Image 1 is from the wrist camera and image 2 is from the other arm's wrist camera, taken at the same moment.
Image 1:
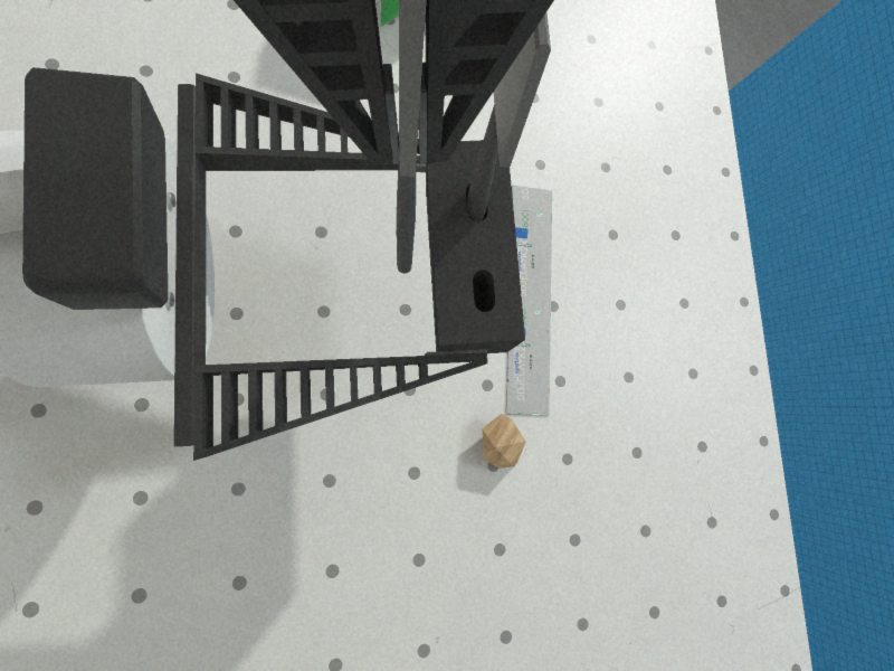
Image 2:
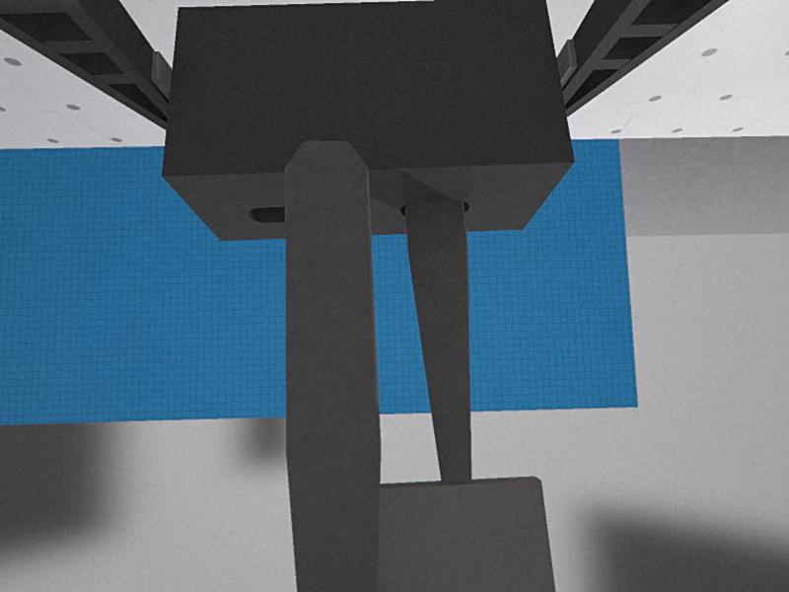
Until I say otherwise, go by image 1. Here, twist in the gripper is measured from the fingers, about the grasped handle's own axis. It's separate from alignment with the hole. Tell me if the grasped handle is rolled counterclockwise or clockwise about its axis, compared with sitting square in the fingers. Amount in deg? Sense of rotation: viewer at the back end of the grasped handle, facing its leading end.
5 degrees clockwise
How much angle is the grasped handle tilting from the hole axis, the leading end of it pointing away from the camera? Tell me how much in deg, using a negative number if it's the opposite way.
-1
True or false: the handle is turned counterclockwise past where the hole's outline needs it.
False
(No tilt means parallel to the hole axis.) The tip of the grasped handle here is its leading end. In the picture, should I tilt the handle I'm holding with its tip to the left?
No
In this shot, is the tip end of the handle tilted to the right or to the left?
It's tilted to the left.
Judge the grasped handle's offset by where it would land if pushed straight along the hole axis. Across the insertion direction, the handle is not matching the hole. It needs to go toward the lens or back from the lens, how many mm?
Toward the lens, 6.5 mm.
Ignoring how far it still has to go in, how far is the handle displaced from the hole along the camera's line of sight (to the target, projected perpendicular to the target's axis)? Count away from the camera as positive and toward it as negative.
+6.5 mm
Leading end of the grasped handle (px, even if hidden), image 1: (404, 259)
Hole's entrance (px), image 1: (483, 290)
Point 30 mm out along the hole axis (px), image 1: (496, 265)
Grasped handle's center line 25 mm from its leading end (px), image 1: (405, 232)
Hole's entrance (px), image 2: (283, 214)
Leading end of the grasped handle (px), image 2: (326, 146)
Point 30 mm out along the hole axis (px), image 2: (281, 356)
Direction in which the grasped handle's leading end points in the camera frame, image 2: [-0.05, -0.98, 0.21]
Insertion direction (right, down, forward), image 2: [-0.04, -0.96, 0.26]
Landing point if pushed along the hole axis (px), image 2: (326, 136)
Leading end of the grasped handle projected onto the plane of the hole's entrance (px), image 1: (404, 260)
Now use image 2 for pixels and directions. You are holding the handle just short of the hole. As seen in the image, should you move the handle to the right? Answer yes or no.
No
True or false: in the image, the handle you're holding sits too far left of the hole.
False
